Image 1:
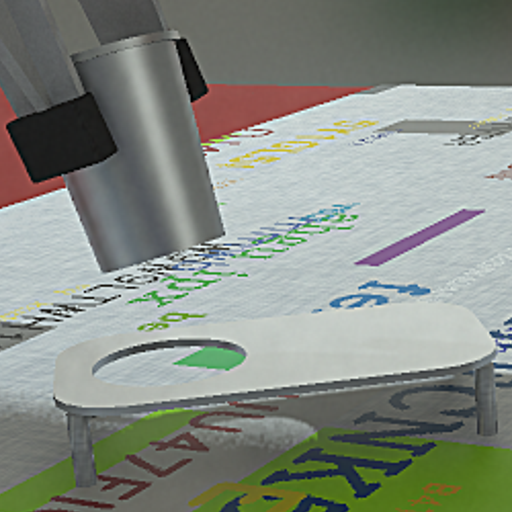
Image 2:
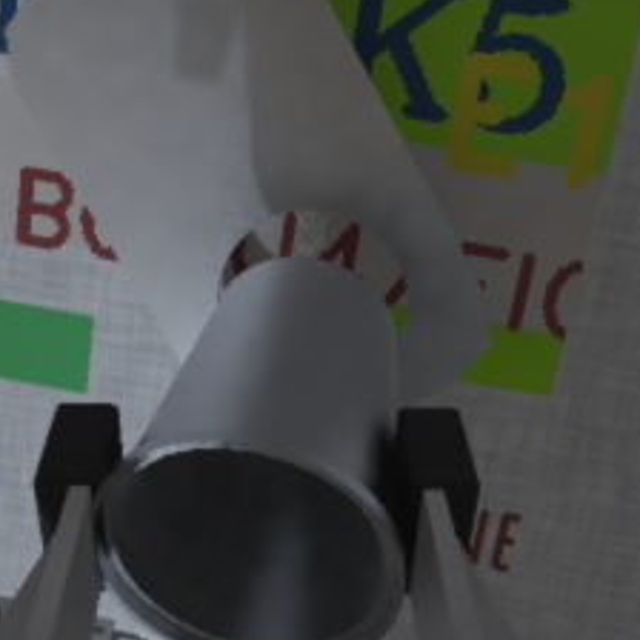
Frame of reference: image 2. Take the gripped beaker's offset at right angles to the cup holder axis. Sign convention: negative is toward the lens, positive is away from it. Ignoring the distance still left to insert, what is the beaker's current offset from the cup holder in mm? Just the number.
-3

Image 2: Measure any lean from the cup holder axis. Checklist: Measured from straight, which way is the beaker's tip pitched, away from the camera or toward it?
The tip is pitched 16° toward the camera.

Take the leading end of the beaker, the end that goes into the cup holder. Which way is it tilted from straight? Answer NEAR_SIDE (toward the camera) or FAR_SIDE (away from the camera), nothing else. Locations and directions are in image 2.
NEAR_SIDE
